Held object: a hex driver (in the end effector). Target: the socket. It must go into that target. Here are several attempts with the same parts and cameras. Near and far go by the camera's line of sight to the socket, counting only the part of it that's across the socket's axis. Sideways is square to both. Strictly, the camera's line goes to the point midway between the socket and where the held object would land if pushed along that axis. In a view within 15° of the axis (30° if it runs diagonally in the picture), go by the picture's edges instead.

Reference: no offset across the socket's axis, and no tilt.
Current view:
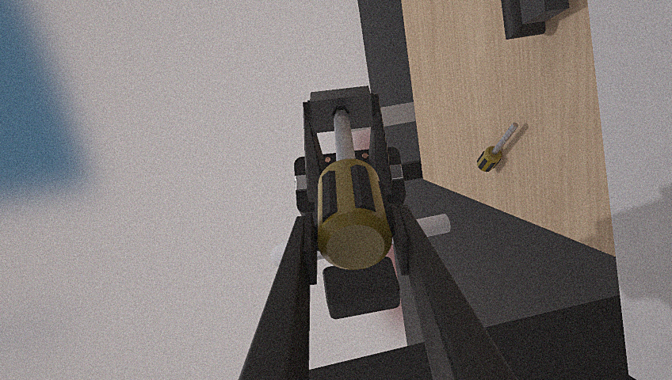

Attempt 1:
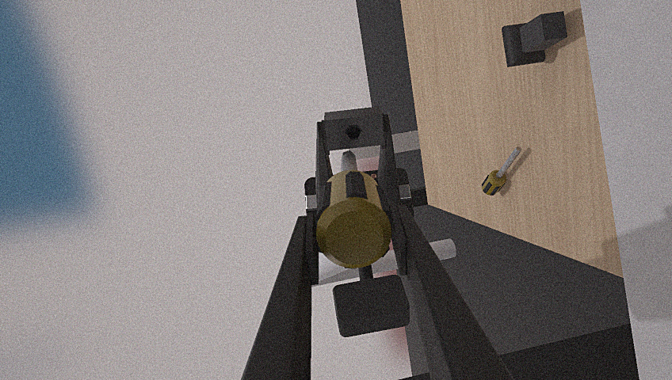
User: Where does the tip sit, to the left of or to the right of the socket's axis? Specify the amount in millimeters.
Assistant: 5 mm left

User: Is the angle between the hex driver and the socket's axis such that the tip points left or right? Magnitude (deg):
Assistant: 0.3° right

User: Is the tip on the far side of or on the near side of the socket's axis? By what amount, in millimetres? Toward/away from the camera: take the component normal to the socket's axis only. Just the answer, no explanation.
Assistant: 11 mm to the far side

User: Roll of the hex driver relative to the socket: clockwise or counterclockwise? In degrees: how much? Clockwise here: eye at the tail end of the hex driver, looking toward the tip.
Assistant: 11.7° counterclockwise
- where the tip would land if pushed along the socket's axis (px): [347, 150]

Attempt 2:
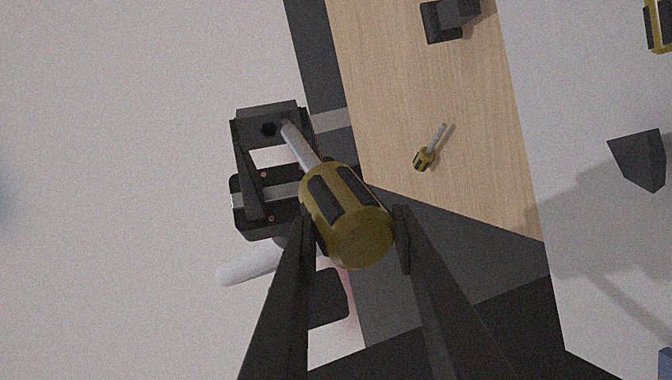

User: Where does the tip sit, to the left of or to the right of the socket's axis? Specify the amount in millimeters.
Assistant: 8 mm right

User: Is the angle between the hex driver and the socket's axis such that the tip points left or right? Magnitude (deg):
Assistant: 8.7° left

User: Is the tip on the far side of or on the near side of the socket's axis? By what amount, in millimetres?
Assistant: 2 mm to the near side

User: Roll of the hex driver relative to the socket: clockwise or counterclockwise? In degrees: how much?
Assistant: 2.3° clockwise
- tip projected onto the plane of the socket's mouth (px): [284, 124]

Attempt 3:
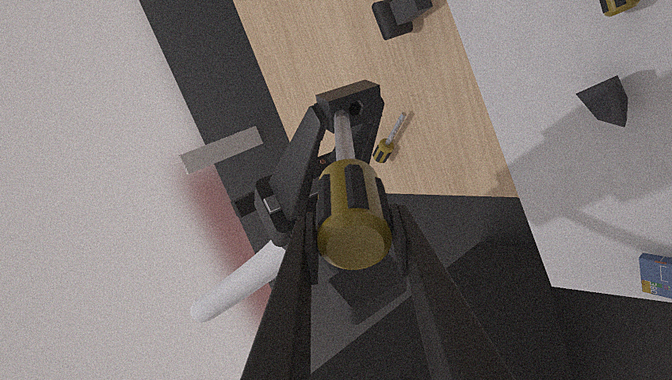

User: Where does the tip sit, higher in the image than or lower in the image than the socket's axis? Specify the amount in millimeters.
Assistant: 7 mm lower

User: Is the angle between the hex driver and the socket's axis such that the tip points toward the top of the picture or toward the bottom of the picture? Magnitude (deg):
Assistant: 17.5° up

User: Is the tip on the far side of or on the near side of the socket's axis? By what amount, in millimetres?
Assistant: 8 mm to the near side

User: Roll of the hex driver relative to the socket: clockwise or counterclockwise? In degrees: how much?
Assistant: 9.0° counterclockwise
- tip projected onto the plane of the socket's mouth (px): [339, 115]

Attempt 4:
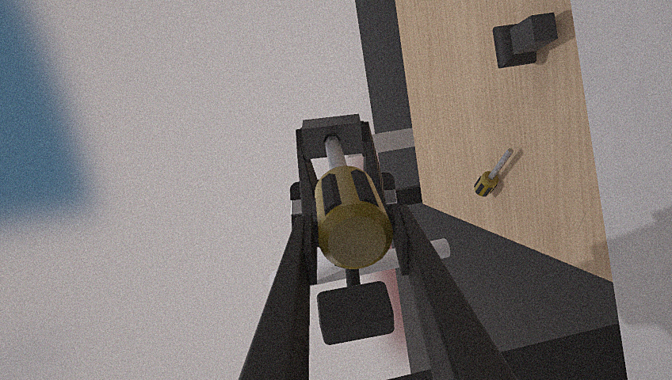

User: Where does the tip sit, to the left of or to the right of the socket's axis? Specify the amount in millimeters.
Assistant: 0 mm

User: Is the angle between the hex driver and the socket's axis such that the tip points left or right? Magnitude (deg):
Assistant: 3.4° left

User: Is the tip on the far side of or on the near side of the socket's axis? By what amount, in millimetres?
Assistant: 0 mm

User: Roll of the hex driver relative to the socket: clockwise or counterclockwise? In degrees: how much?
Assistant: 6.4° clockwise
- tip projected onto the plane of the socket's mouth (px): [332, 141]

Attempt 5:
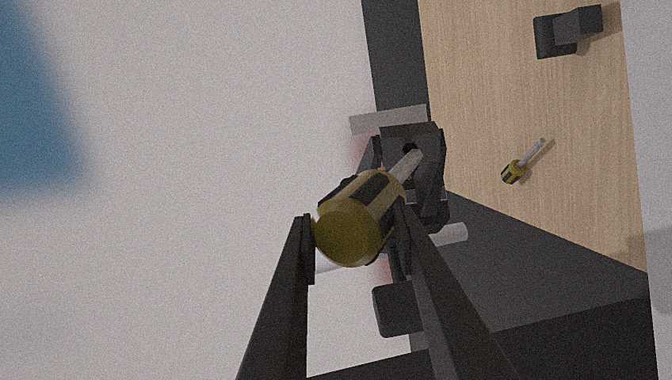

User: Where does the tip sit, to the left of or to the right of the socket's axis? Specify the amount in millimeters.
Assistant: 2 mm right

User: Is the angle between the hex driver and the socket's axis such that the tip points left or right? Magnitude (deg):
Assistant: 16.8° right

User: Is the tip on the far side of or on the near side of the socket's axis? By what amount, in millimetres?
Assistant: 1 mm to the near side

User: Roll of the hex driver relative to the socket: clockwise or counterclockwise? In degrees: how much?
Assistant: 0.0°
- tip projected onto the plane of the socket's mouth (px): [412, 146]

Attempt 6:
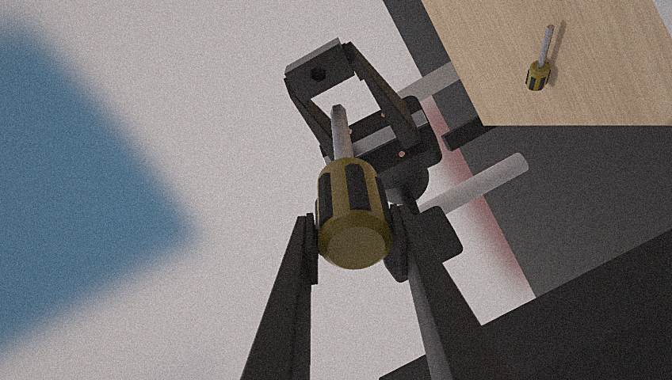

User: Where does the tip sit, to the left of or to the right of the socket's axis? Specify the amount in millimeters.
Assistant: 10 mm right

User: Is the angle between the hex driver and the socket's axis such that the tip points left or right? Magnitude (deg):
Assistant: 1.0° left

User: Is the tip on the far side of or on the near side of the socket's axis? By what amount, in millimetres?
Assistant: 17 mm to the far side

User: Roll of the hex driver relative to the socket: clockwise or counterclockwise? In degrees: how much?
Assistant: 13.4° clockwise
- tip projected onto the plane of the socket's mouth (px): [337, 103]

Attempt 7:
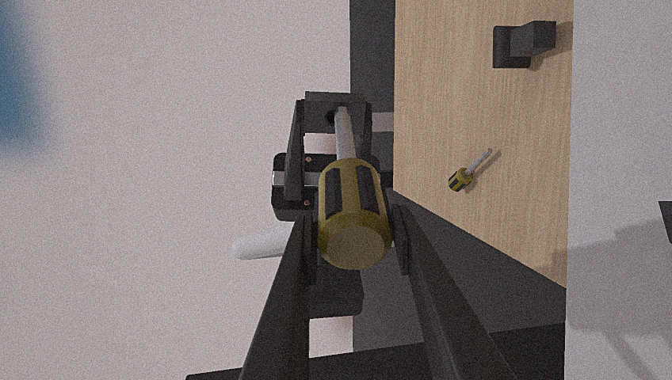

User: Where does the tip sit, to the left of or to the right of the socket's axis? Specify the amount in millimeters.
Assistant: 5 mm right

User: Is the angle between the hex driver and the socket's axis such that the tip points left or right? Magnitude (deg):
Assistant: 0.2° right

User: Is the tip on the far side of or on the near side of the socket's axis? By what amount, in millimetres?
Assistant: 3 mm to the near side

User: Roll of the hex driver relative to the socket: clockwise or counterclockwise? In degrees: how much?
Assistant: 0.8° counterclockwise
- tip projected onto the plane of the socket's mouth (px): [341, 111]
